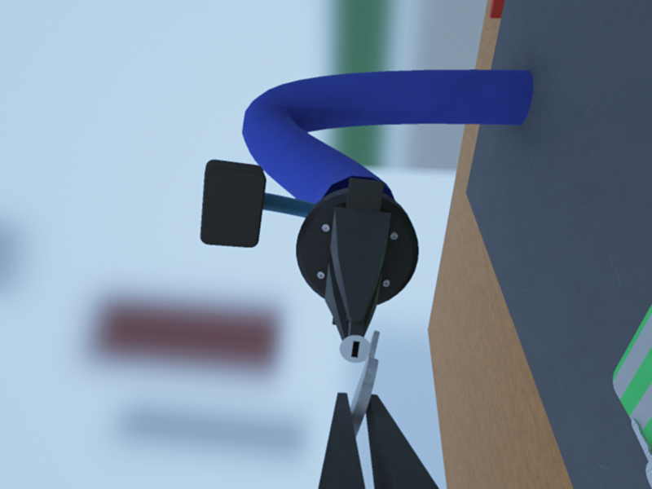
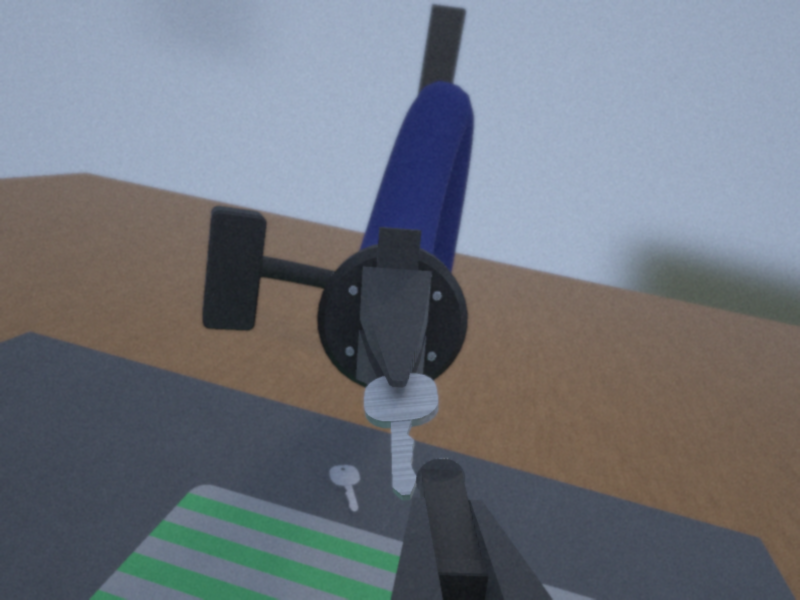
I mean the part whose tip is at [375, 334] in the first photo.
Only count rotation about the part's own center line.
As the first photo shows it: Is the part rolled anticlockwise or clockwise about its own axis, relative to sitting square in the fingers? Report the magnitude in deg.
clockwise, 9.8°
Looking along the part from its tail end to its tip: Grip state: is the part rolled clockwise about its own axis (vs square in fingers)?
yes
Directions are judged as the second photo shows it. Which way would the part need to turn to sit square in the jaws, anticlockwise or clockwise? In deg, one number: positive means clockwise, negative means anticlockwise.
9.8
